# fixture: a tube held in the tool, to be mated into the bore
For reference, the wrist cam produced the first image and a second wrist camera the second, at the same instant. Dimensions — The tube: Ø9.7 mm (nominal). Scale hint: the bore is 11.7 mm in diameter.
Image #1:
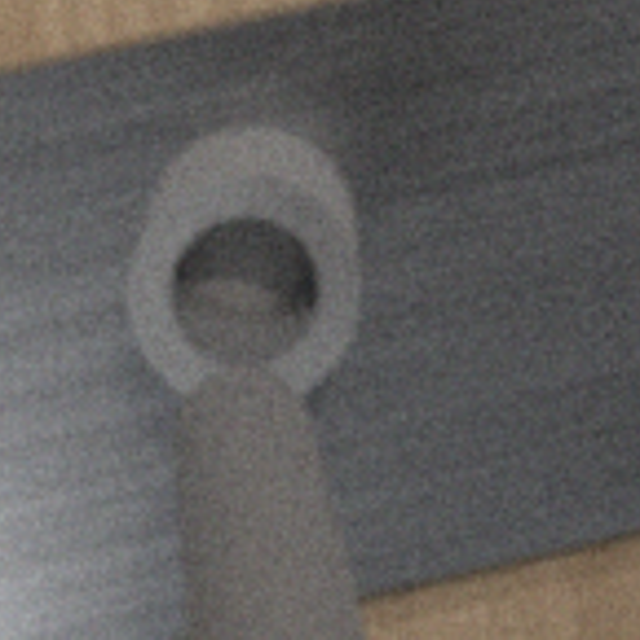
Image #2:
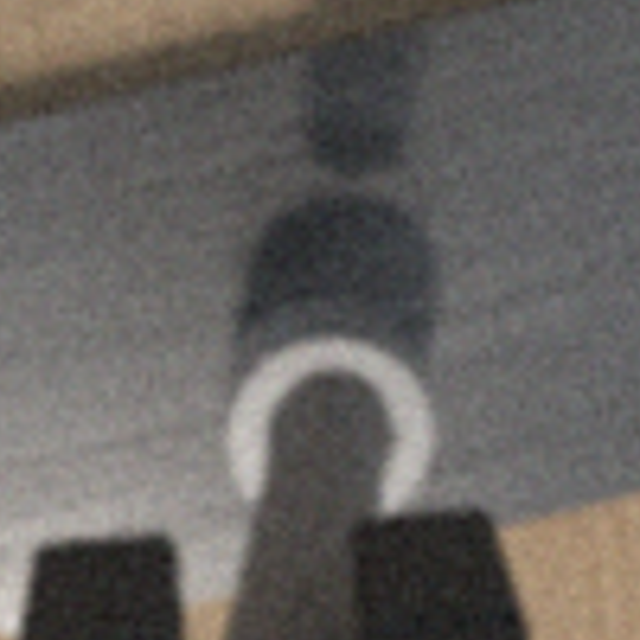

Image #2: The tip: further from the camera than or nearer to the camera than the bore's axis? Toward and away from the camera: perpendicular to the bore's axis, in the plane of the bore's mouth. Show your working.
Image #2: tip at (333, 421), bore at (330, 437)
Image #1: tip at (241, 434), bore at (244, 291)
Let g be the gap along the axis, d the offset away from image #2's camera, and s the offset to the right in image #2
s ≈ 0.5 mm
In image #2 it looks -1.2 mm out along the axis: 0.34 g + 0.94 d = -1.2
In image #1 it looks 9.3 mm out along the axis: 0.35 g - 0.91 d + 0.21 s = 9.3
Solving: g = 11.8 mm, d = -5.6 mm
Answer: Nearer
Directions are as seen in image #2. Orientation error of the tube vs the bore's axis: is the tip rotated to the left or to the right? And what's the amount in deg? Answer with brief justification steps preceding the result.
Tip at (333, 421)
30 mm back along its center line: (308, 567)
If it were straight, that would be at (356, 559)
The difference has a component of 49.3 px to the left
At about 13.91 px/mm, that's 49.3 / 13.91 = 3.5 mm
Its tail end leans asin(3.5 / 30) = 7° that way, so its tip points to the right
Answer: Right, 7 degrees
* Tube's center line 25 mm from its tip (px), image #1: (275, 631)
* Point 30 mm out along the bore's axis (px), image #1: (225, 482)
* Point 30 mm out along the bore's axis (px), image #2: (351, 567)
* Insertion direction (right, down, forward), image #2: [-0.08, -0.24, 0.97]
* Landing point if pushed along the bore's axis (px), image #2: (326, 378)
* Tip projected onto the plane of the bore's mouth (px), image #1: (247, 363)
